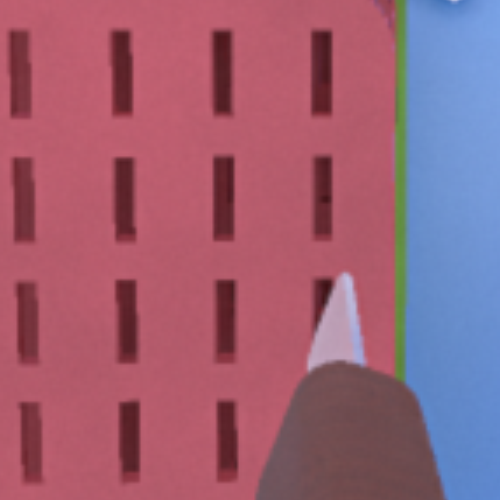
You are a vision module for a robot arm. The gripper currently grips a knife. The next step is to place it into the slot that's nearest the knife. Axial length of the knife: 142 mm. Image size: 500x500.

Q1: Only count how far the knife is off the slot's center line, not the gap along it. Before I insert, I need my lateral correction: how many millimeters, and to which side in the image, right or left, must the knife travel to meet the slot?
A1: 3.4 mm, left
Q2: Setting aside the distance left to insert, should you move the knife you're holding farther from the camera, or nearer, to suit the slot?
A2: Farther
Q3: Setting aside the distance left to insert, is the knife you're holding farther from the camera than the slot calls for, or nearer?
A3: Nearer
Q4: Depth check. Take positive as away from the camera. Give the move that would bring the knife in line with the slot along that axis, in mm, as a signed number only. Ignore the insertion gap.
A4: +3.4
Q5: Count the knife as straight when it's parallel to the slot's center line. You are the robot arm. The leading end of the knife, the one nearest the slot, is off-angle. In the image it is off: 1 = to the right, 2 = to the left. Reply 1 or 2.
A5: 2
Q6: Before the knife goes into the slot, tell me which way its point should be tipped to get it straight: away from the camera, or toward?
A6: Toward
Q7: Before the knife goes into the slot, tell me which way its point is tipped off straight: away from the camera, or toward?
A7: Away
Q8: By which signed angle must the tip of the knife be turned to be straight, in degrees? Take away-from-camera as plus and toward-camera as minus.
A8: -9.0°
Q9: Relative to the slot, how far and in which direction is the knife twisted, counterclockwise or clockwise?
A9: It's twisted 21.6° clockwise.
